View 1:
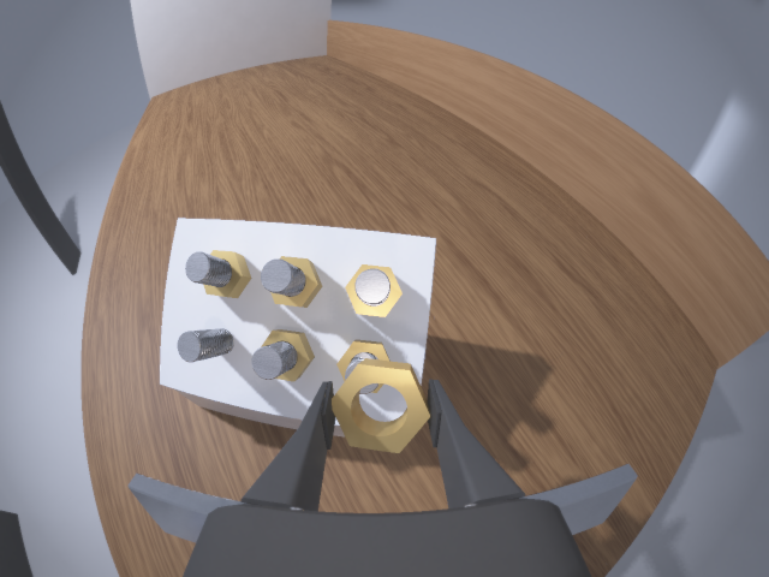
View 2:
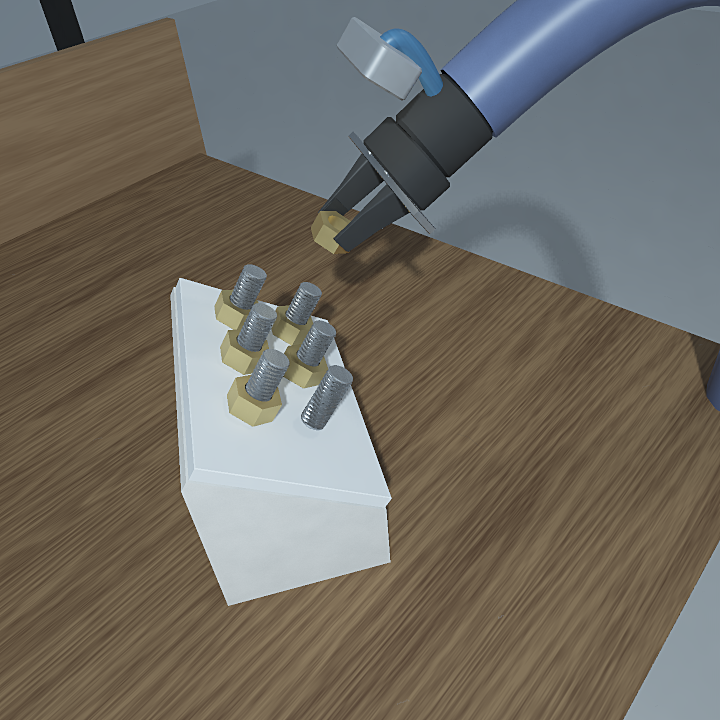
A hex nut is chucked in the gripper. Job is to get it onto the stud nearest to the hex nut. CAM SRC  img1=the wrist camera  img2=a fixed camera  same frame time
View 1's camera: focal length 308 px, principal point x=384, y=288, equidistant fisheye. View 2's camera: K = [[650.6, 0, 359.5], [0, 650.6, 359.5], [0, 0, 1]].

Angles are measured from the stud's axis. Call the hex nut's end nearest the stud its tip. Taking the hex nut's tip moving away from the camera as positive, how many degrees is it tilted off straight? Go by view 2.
6°

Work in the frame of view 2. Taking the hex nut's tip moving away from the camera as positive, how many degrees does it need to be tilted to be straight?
-6°

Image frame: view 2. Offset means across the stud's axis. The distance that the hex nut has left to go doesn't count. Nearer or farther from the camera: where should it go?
nearer

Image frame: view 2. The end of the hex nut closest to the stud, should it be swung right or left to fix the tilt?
It should be swung right.

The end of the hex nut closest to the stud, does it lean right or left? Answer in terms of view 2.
It leans left.

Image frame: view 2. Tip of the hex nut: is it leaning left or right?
Left.

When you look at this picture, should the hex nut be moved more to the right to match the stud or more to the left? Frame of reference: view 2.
right

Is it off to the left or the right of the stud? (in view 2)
left

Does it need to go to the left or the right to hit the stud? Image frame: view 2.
right
